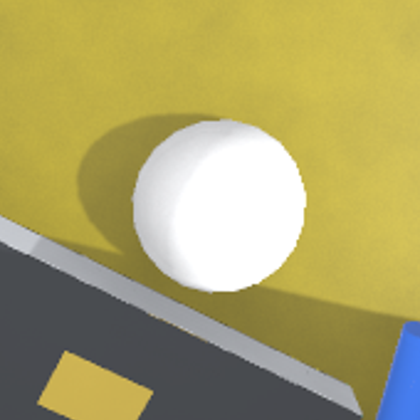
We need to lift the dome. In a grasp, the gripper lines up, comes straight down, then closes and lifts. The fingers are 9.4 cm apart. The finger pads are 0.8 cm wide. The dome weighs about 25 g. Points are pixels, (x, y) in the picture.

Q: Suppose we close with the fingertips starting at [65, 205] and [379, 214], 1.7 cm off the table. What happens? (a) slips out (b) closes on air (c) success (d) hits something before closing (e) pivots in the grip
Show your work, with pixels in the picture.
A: Way in: clear.
The fingers overlap it by 1.0 cm from their tips.
They meet a corner or a slope.
That's too steep for friction to hold.
Answer: a
